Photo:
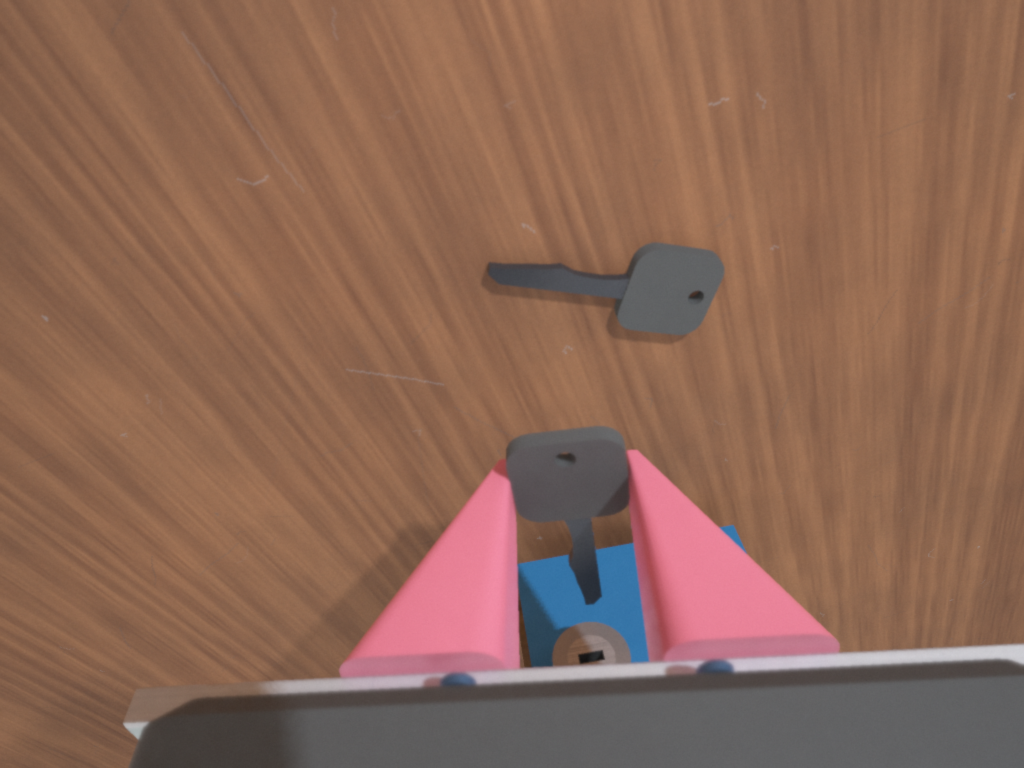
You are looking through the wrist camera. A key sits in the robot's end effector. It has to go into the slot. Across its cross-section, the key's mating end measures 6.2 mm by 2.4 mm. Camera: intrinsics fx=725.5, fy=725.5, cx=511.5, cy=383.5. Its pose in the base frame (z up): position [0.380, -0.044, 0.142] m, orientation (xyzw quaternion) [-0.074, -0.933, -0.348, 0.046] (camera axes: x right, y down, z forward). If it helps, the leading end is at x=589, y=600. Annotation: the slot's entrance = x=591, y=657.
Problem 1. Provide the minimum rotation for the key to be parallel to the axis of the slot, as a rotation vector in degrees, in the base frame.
[0, 0, -3]
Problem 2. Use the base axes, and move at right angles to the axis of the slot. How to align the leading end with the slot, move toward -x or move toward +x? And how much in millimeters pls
+x, 0.5 mm
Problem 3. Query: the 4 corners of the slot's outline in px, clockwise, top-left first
x=577, y=654, x=602, y=649, x=605, y=659, x=579, y=664
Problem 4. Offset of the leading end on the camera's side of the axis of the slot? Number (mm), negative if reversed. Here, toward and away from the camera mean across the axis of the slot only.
-0.7
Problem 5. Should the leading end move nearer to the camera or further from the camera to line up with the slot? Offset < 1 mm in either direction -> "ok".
ok
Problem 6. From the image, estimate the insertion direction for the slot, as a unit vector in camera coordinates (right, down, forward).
[0.10, 0.75, 0.66]
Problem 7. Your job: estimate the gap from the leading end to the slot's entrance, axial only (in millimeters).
25.2 mm
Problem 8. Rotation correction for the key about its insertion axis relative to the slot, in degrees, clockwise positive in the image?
-8
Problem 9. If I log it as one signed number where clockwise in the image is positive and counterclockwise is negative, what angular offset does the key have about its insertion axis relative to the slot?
8°
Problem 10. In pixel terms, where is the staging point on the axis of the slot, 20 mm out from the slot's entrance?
x=588, y=614
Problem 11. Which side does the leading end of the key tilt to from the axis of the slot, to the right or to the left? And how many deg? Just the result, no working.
right, 3°
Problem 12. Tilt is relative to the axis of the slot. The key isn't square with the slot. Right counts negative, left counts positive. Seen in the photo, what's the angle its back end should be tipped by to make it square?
-3°
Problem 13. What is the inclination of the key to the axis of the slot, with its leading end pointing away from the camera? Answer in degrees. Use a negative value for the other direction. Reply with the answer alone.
1
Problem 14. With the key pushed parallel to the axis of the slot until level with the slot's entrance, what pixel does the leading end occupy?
x=592, y=654
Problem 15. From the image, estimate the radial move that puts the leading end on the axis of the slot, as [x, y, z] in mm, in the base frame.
[0.5, 0.0, 0.6]
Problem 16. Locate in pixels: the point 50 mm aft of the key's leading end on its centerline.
x=565, y=456
